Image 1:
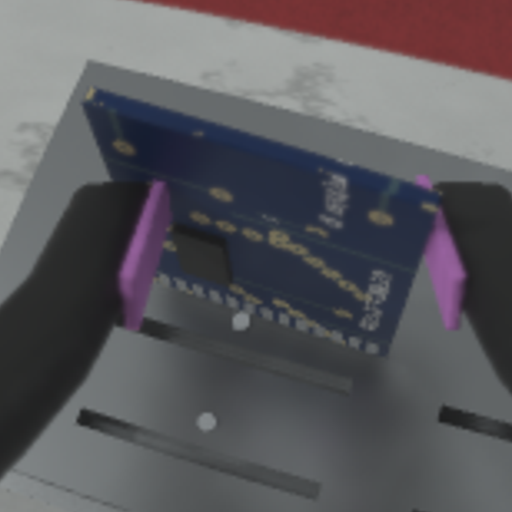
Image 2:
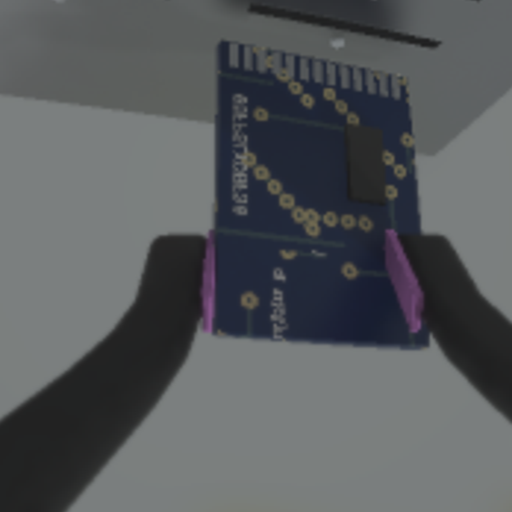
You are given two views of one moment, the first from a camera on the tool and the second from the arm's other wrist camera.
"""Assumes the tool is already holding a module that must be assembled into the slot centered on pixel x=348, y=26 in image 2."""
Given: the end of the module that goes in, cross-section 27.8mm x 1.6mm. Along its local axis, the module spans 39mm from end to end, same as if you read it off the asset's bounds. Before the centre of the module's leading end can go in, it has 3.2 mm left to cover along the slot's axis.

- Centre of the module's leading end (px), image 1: (269, 312)
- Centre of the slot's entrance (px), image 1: (230, 352)
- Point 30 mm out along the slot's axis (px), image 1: (208, 254)
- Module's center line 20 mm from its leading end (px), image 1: (263, 244)
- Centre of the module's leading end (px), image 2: (315, 60)
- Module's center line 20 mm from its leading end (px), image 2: (321, 194)
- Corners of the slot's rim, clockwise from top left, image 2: (251, 3), (442, 41), (435, 49), (246, 12)
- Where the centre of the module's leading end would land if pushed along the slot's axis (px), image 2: (314, 41)
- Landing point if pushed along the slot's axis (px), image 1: (269, 321)
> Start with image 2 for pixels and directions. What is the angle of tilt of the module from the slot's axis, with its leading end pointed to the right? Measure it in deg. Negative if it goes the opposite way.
0
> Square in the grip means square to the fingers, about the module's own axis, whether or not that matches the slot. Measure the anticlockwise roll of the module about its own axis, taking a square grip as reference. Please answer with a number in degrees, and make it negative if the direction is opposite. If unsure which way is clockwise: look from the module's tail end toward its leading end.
-19
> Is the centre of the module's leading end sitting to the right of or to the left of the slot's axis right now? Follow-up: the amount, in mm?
5 mm left
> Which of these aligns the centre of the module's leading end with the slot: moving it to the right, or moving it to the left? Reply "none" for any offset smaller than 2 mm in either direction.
Right
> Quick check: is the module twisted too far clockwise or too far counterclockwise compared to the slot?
clockwise
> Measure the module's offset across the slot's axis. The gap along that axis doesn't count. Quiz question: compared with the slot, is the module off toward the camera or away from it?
Away from it
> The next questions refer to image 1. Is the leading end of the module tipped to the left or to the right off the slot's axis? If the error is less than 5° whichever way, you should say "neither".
neither
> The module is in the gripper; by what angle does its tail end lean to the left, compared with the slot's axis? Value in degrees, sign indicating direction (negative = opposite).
0
